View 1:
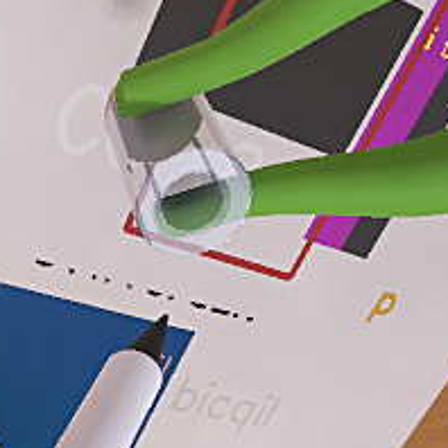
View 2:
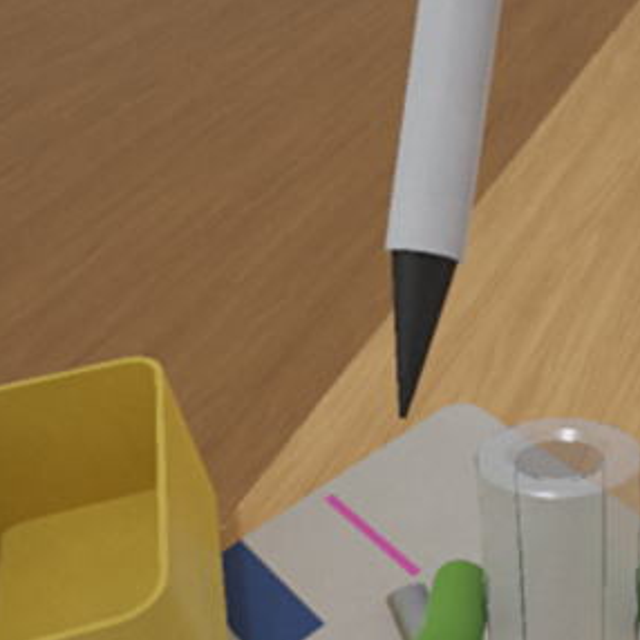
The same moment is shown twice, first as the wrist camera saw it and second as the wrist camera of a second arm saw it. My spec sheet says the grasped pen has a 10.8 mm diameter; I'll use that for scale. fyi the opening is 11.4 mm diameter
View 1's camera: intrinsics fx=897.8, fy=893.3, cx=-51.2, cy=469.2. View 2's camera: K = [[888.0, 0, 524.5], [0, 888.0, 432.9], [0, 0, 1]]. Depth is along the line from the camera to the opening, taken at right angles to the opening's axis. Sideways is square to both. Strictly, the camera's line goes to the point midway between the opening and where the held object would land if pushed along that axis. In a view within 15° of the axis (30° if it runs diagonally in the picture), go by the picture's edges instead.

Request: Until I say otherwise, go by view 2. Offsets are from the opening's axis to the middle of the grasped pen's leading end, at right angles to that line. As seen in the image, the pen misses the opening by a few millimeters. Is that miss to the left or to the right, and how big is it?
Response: To the left, 20.2 mm
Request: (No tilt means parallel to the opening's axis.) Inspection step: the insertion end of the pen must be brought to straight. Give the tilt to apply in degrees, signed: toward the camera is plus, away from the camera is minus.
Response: -23°
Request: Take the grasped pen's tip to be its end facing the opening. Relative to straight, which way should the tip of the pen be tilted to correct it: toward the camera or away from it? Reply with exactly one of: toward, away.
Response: away
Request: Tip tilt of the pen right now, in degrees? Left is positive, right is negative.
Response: +12°
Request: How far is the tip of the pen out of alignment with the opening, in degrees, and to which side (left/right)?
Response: 12 degrees, left
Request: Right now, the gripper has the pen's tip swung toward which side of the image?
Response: Left
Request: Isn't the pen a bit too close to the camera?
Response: No
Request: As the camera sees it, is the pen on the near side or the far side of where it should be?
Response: the far side
